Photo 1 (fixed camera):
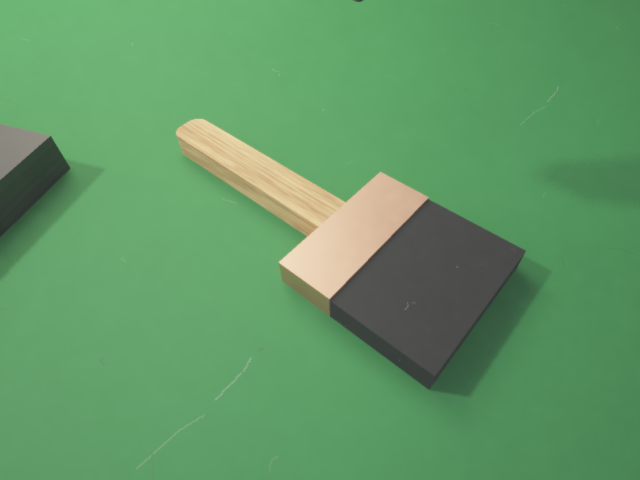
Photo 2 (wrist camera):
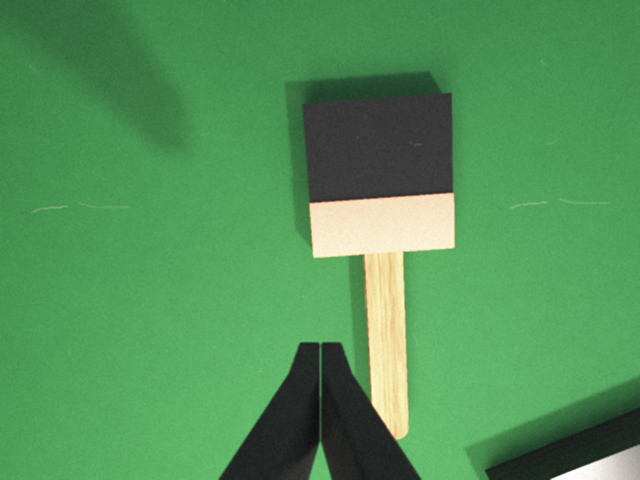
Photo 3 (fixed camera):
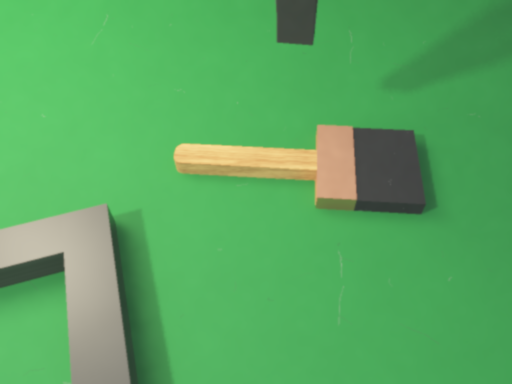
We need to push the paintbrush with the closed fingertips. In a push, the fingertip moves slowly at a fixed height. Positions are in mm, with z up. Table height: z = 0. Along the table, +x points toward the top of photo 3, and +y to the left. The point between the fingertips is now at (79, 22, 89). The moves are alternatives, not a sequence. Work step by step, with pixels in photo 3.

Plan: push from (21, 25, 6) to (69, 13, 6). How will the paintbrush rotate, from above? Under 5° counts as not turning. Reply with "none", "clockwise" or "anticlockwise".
Center of mass: (326, 165)
Path: (290, 193) to (303, 141)
Looking along the push, its line passes 20 mm left of the center of mass.
Pushing on the left turns it clockwise.
Answer: clockwise

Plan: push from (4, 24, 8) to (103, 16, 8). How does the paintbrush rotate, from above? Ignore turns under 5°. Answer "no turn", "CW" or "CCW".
Center of mass: (326, 165)
Path: (292, 212) to (297, 107)
Looking along the push, its line passes 23 mm left of the center of mass.
Pushing on the left turns it clockwise.
Answer: CW

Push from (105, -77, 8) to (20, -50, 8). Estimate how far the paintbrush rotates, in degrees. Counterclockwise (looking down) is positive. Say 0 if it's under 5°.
Center of mass: (326, 165)
Path: (414, 104) to (400, 191)
Looking along the push, its line passes 53 mm left of the center of mass.
Pushing on the left turns it clockwise.
Answer: -30

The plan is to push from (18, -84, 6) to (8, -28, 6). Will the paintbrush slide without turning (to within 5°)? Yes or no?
Center of mass: (326, 165)
Path: (451, 195) to (369, 208)
Looking along the push, its line passes 41 mm left of the center of mass.
Pushing on the left turns it clockwise.
Answer: No

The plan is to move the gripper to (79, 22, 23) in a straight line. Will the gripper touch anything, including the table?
Path of the gripper's tip: (295, 37) to (291, 115)
Height above the table: 89 mm to 23 mm
Nothing is in the way.
Answer: No.

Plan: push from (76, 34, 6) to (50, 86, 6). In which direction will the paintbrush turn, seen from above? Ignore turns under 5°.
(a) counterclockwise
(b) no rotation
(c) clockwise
Center of mass: (326, 165)
Path: (274, 134) to (204, 162)
Looking along the push, its line passes 45 mm right of the center of mass.
Pushing on the right turns it counterclockwise.
Answer: a
